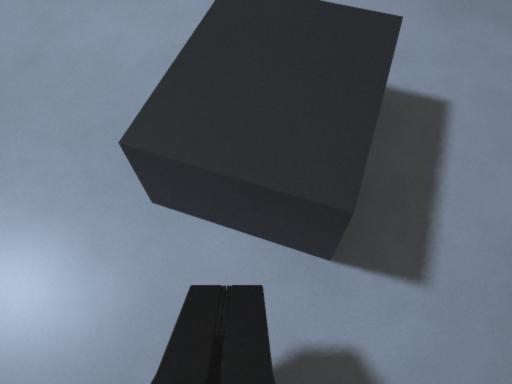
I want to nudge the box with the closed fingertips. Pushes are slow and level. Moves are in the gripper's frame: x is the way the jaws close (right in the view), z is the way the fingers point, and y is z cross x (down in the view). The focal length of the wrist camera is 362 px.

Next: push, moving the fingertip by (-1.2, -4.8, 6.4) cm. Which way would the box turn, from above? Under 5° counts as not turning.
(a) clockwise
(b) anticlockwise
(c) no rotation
a

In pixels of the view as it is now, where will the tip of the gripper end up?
(206, 113)

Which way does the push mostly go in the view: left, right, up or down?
up

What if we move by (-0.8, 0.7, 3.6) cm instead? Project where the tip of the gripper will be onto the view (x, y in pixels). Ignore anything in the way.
(215, 267)

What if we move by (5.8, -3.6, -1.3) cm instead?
(476, 233)

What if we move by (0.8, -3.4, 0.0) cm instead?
(255, 215)

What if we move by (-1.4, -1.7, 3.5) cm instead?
(196, 214)
